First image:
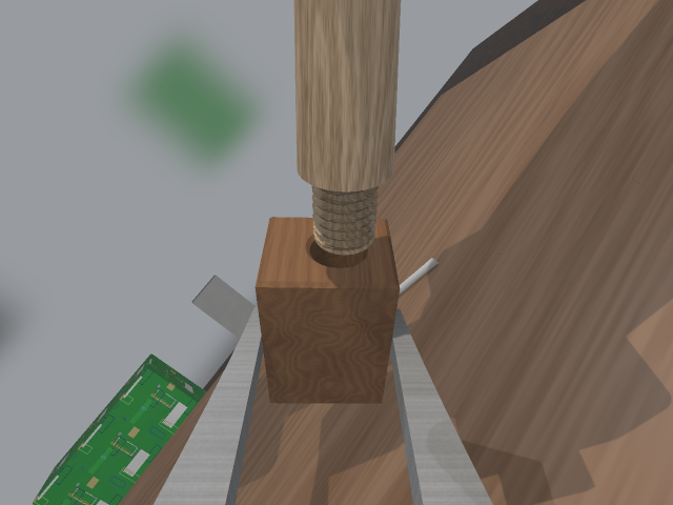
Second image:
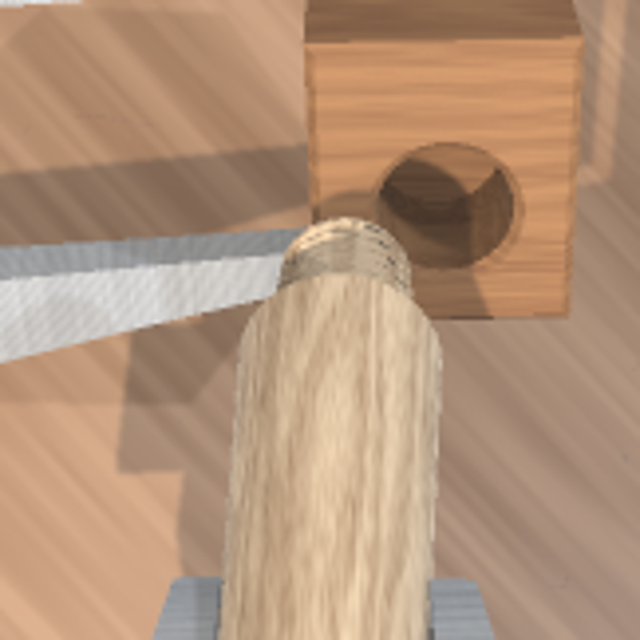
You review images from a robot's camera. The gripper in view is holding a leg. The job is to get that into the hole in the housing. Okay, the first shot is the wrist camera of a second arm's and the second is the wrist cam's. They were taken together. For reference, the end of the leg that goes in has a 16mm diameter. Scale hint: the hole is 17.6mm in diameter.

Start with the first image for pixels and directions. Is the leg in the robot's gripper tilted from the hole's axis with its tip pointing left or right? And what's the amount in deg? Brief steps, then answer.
Tip at (344, 237)
50 mm back along its center line: (347, 20)
If it were straight, that would be at (353, 19)
The difference has a component of 6.6 px left
At about 5.42 px/mm, that's 6.6 / 5.42 = 1.2 mm
Its back end leans asin(1.2 / 50) = 1° that way, so its tip points right
Answer: right, 1°
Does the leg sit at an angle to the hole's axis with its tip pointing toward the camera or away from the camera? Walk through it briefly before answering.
If it were straight, the leg would be seen about 54° from end-on
It's seen about 52° from end-on
Its back end leans 54 - 52 = 2° toward the camera, so its tip points away from the camera
Answer: away
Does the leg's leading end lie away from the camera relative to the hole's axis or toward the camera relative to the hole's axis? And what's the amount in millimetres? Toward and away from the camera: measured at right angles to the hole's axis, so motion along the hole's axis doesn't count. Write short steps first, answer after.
The first image: tip at (344, 237), hole at (338, 246)
The second image: tip at (345, 273), hole at (445, 214)
Let g be the gap along the axis, d the offset away from the first image's camera, and s the offset to the right in the first image
s ≈ 1.4 mm
In the first image it looks 2.5 mm out along the axis: 0.79 g + 0.61 d = 2.5
In the second image it looks -12.7 mm across the axis (right is positive): 0.99 d - 0.13 s = -12.7
Solving: g = 12.9 mm, d = -12.6 mm
Answer: toward, 12.6 mm
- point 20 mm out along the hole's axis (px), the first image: (340, 187)
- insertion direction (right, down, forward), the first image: [-0.03, 0.78, 0.62]
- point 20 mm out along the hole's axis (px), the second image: (454, 295)
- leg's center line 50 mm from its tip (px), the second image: (330, 530)
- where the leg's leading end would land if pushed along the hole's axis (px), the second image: (345, 223)
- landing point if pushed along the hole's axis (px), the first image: (342, 274)
